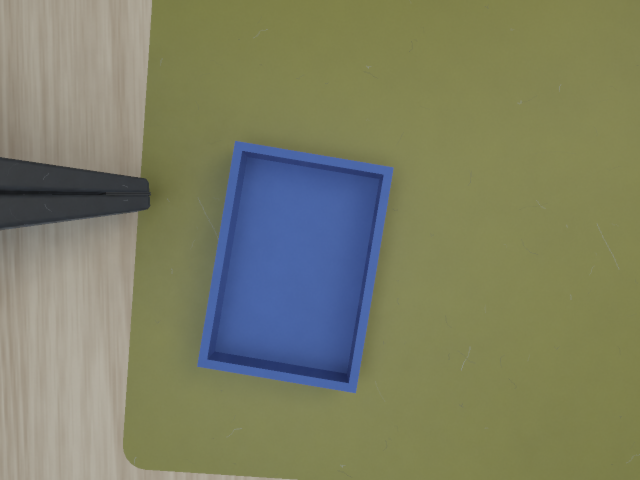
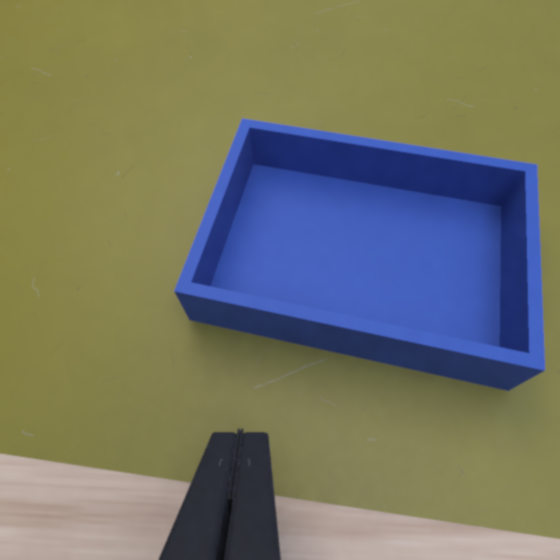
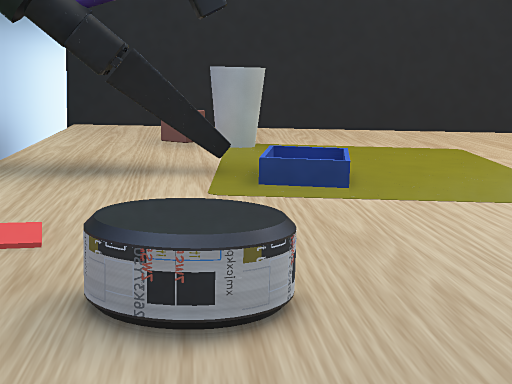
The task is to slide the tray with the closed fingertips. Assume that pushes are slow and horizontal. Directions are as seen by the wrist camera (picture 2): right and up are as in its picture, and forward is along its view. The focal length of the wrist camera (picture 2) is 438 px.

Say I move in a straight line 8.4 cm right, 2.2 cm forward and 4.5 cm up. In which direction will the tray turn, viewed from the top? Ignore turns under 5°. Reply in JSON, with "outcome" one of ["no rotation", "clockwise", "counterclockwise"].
{"outcome": "counterclockwise"}
